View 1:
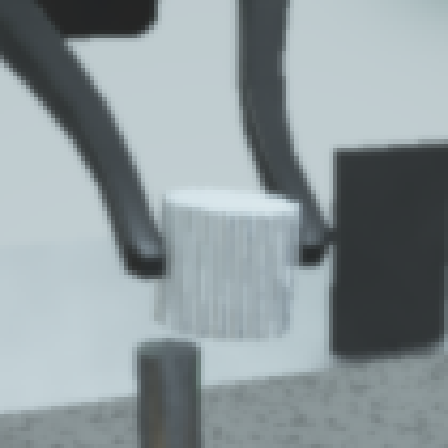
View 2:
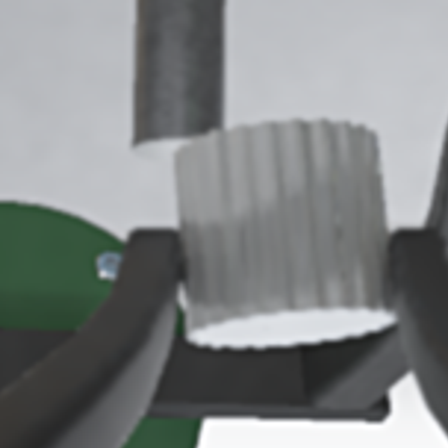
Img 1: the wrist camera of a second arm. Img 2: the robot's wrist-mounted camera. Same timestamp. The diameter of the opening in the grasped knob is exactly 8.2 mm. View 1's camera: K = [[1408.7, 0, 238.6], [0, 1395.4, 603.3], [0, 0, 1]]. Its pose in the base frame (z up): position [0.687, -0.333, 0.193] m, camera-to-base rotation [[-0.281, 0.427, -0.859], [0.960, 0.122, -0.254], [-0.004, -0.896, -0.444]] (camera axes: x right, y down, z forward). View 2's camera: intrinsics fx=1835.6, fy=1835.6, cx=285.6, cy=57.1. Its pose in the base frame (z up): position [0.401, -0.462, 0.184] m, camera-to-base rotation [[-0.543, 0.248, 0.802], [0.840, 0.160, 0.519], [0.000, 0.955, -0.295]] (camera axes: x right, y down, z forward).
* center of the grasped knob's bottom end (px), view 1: [221, 323]
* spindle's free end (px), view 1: [167, 348]
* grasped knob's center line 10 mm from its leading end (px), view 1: [228, 242]
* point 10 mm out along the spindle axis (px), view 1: [165, 264]
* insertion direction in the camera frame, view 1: [0.00, 0.90, 0.44]
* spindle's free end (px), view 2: [178, 151]
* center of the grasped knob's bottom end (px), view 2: [275, 146]
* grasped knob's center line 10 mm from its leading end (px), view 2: [287, 267]
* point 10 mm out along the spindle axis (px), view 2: [176, 269]
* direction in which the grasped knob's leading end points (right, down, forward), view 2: [-0.09, -0.95, 0.29]
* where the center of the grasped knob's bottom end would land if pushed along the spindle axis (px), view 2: [275, 135]
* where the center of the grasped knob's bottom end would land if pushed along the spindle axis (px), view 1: [221, 330]
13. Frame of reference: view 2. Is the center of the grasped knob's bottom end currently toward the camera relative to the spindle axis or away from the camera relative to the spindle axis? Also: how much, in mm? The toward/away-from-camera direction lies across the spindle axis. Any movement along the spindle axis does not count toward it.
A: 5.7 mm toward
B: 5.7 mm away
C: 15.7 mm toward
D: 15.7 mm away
A
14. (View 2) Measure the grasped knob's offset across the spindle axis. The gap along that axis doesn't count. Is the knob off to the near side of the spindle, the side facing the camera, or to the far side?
near
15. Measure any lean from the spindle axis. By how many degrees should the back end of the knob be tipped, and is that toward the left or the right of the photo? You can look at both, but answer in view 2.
5.3°, toward the left.
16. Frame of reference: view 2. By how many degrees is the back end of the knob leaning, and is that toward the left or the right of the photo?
5.3°, toward the right.
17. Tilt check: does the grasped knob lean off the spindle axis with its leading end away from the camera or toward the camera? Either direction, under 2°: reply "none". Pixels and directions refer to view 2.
none
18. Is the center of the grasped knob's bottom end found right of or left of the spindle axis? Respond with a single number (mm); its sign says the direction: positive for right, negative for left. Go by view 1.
6.6
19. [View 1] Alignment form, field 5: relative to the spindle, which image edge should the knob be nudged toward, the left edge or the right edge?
Left edge
